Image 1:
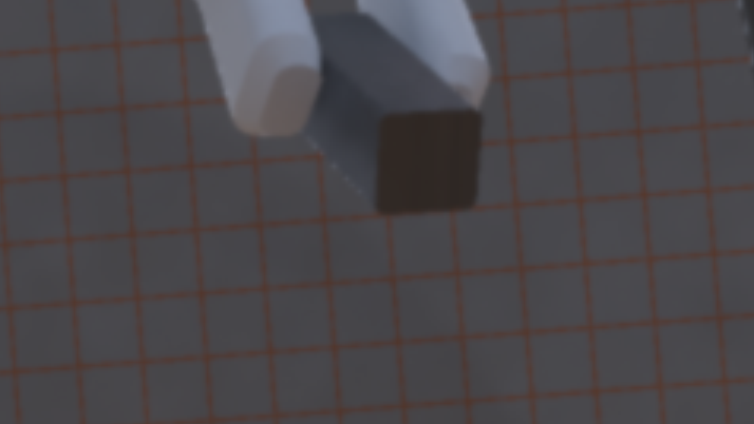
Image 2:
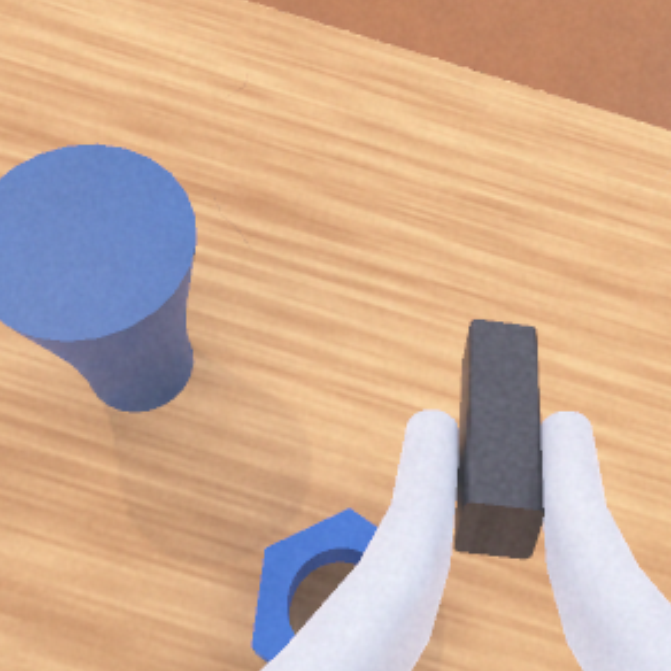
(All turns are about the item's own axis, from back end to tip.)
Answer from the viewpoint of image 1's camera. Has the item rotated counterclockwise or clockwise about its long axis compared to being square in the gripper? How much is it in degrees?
Counterclockwise, 10°
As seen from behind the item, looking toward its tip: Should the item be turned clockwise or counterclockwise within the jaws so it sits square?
Counterclockwise
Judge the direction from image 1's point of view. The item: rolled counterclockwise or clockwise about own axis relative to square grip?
Counterclockwise
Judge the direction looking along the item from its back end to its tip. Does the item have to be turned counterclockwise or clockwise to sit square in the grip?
Counterclockwise
